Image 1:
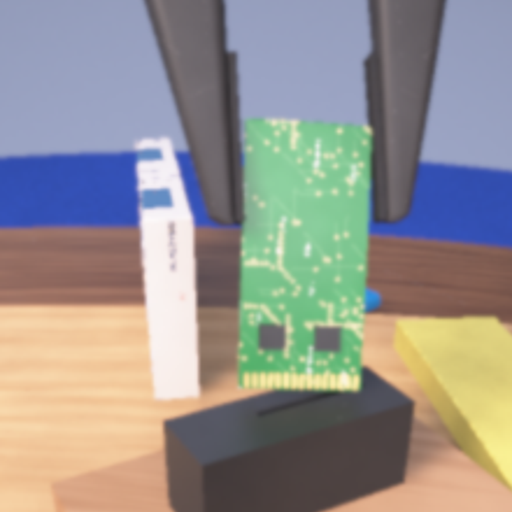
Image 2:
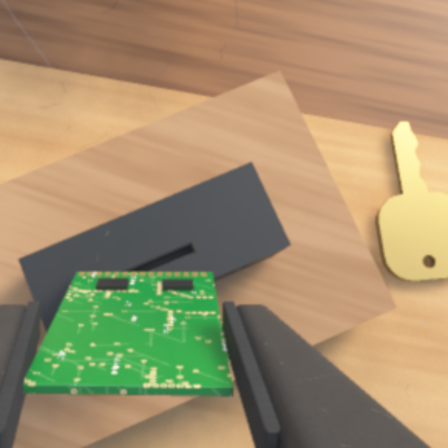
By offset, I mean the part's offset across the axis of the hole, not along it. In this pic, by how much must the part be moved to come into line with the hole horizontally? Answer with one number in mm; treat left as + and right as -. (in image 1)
-3.2 mm

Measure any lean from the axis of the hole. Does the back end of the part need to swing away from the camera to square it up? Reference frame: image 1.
No

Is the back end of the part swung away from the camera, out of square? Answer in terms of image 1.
Yes
